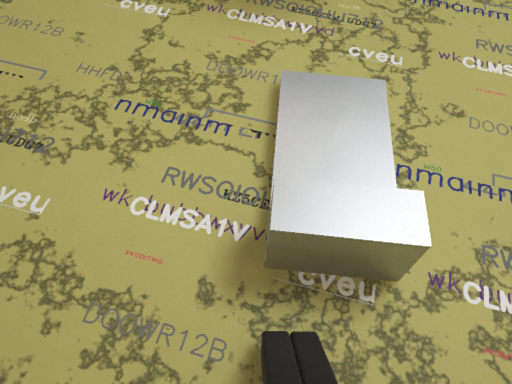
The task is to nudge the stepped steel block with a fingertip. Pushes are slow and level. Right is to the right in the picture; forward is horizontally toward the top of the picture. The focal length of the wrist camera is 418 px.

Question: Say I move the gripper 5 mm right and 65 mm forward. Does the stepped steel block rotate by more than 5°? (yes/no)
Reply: yes

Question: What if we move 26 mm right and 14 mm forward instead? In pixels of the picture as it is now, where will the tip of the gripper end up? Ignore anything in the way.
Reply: (351, 310)
